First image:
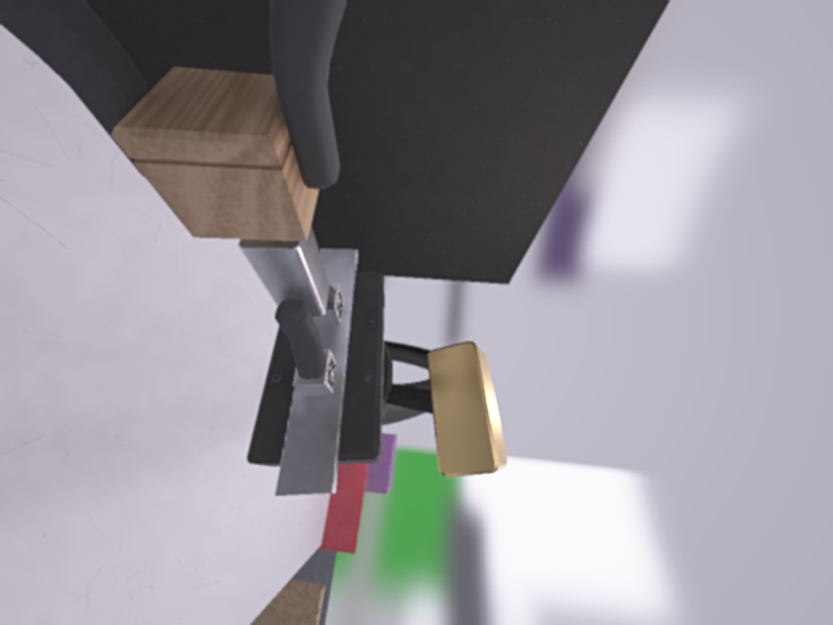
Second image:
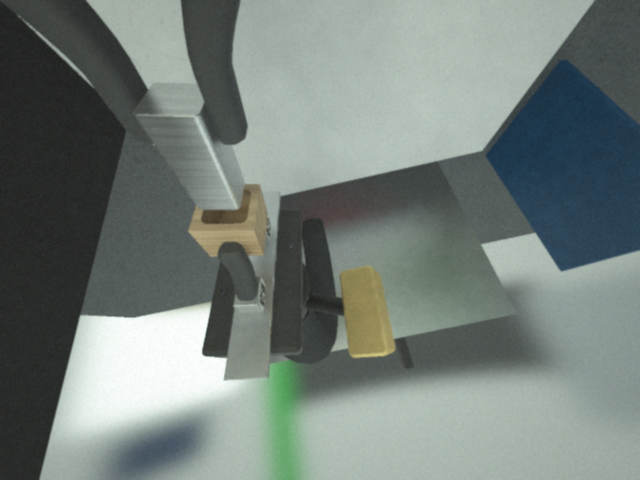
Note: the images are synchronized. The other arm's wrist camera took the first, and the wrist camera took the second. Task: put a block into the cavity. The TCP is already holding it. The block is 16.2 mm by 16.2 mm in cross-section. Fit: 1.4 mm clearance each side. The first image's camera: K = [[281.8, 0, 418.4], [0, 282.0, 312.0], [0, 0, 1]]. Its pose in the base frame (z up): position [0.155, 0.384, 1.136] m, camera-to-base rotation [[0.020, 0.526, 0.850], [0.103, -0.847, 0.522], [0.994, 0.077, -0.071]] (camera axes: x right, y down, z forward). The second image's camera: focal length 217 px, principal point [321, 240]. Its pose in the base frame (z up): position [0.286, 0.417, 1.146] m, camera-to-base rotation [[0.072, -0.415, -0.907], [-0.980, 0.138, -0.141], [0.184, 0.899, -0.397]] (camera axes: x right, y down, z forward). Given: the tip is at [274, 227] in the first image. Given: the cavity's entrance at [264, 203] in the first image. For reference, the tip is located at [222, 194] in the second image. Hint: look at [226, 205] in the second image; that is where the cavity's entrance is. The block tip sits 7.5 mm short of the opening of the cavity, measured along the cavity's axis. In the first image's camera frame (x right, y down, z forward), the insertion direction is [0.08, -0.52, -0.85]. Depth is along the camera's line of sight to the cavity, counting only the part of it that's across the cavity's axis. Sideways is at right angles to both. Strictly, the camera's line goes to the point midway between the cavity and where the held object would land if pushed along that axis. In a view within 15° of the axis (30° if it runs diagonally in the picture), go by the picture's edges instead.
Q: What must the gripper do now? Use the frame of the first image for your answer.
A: It's lined up and straight, so guide it straight in.
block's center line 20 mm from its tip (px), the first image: [294, 272]
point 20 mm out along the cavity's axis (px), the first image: [287, 255]
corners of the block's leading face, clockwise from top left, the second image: [206, 179], [245, 180], [240, 209], [197, 210]
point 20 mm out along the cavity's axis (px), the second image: [208, 169]
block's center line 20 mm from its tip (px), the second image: [201, 152]
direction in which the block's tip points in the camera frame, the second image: [-0.05, 0.51, 0.86]
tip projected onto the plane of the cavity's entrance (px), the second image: [228, 206]
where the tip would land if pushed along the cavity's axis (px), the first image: [264, 205]

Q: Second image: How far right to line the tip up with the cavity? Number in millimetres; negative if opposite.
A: -0.5
